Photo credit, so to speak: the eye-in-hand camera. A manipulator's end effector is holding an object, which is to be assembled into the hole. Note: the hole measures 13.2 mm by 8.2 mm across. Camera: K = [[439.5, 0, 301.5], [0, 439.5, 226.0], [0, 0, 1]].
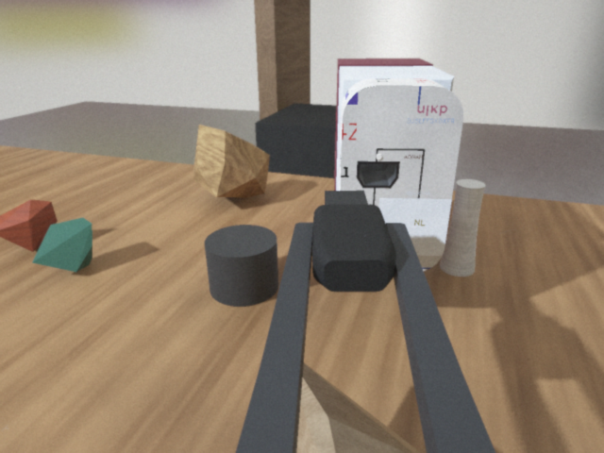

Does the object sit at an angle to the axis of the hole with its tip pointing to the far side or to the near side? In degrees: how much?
far side, 2°

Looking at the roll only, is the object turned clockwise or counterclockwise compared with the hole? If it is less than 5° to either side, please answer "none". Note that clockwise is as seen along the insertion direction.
none

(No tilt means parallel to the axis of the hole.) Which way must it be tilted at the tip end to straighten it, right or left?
right

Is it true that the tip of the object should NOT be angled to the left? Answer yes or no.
yes

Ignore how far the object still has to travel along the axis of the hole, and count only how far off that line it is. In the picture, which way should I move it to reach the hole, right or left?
right

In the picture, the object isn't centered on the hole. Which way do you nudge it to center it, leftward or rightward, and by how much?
Rightward, 12.9 mm

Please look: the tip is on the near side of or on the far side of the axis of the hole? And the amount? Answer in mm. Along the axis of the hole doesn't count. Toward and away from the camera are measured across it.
far side, 0.6 mm

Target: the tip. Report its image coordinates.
(344, 201)

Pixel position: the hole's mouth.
(377, 174)

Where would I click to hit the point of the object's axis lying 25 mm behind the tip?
(348, 231)

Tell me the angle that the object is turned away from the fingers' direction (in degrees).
7°

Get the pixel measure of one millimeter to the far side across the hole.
2.6

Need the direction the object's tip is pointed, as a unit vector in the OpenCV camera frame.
[0.04, -0.39, 0.92]

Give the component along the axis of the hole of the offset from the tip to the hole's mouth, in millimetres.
18.9 mm

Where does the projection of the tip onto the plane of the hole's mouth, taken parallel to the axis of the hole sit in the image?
(343, 182)

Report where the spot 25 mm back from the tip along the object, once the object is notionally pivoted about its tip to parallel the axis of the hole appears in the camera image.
(346, 234)
